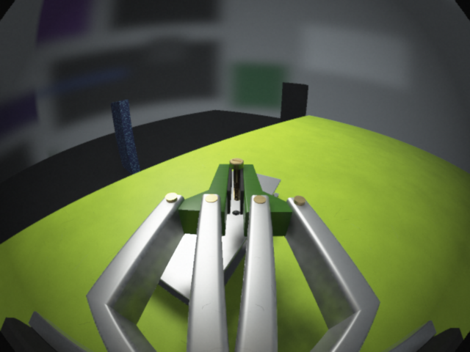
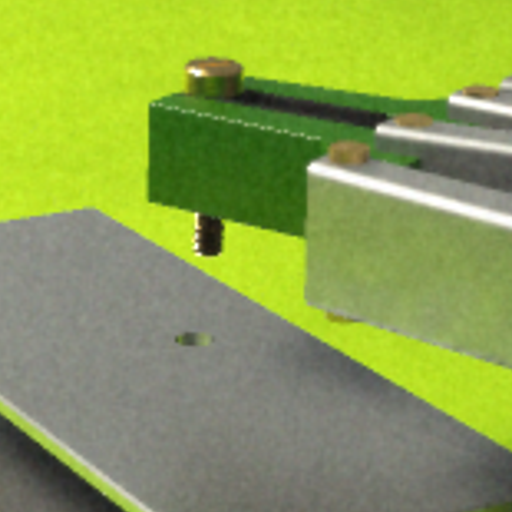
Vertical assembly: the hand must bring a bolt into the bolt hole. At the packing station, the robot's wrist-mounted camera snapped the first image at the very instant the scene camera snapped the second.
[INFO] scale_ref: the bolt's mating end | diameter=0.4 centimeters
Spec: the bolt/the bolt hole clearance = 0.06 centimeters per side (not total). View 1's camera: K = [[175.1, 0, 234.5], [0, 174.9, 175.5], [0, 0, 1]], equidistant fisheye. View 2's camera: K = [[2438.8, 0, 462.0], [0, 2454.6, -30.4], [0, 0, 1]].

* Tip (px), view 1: [237, 199]
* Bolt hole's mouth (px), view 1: [236, 212]
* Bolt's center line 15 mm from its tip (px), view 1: [236, 177]
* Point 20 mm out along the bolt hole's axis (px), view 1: [236, 186]
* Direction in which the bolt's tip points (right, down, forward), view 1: [0.02, 0.86, 0.50]
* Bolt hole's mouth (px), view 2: [194, 339]
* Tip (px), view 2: [208, 251]
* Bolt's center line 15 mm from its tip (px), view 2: [211, 141]
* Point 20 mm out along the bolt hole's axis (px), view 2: [197, 191]
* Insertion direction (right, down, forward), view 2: [-0.04, 0.98, 0.20]
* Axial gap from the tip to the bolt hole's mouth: 0.0121 m
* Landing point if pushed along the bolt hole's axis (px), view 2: [206, 340]
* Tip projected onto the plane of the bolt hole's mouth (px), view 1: [236, 214]

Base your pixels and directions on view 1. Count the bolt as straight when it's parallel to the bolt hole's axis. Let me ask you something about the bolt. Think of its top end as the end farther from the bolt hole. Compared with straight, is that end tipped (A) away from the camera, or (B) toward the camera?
B

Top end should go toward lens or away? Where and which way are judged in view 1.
away

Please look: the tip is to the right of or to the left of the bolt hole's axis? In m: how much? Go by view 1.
0.0004 m right

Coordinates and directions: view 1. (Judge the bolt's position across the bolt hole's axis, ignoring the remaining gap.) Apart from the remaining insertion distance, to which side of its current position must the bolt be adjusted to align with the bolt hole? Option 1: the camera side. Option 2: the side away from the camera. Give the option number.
2

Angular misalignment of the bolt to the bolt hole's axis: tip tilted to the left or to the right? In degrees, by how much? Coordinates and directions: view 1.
1° right
